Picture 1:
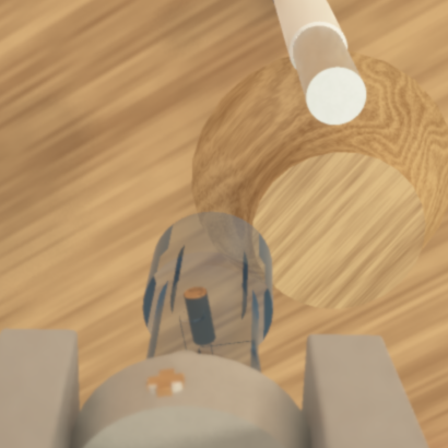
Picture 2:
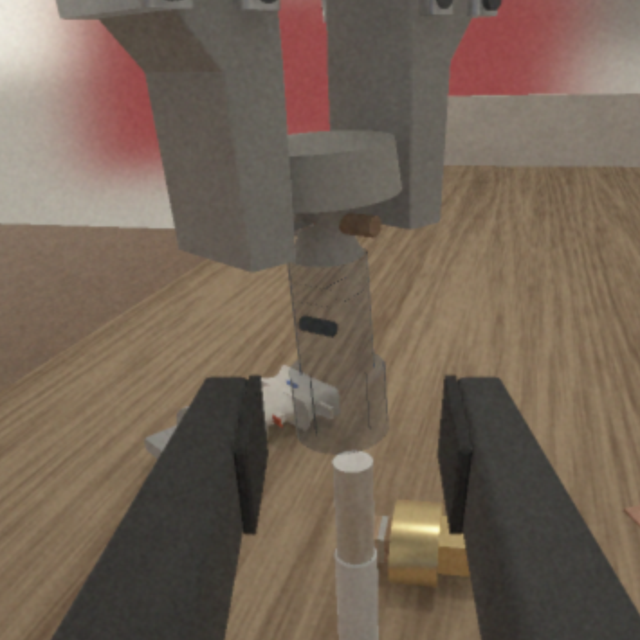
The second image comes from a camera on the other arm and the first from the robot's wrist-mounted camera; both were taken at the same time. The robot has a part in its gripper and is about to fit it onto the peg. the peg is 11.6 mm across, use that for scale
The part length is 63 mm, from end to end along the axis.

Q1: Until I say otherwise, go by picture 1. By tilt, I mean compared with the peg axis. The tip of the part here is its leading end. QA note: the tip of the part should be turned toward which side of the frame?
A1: Left

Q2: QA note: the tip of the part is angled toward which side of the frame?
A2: Right

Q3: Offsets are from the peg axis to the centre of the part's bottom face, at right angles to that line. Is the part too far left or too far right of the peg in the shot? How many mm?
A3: Left, 27.8 mm

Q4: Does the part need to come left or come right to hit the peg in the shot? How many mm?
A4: Right, 27.8 mm

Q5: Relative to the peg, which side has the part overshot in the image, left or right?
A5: Left

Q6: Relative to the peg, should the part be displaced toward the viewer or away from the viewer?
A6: Toward the viewer
